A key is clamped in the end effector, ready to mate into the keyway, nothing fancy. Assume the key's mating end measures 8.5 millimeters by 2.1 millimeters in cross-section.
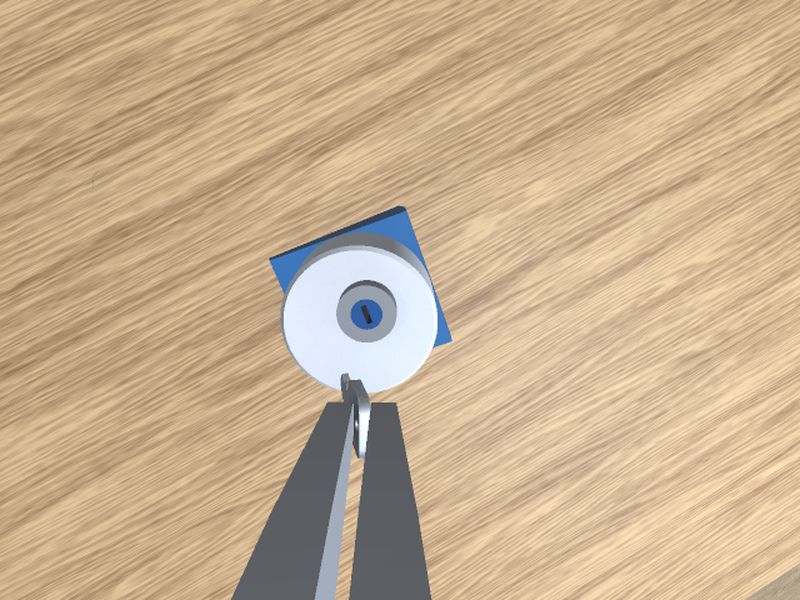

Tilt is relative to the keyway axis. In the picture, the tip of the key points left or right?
left

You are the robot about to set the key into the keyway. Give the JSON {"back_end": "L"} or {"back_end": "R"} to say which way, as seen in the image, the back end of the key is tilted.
{"back_end": "R"}

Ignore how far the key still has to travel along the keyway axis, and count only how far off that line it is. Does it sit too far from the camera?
No.

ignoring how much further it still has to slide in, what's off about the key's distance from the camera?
it's too close

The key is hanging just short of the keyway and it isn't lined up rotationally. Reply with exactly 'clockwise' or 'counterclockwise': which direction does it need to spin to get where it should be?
counterclockwise

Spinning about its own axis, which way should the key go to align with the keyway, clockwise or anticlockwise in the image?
It should go anticlockwise.

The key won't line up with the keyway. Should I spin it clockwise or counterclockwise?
Spin it 21° counterclockwise.

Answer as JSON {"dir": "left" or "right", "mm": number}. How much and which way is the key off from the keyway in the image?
{"dir": "left", "mm": 4.0}

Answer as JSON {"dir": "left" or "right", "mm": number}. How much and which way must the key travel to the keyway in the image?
{"dir": "right", "mm": 4.0}

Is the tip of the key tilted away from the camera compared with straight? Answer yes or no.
yes

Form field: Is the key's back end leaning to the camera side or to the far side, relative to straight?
The back end leans 6° to the camera side.
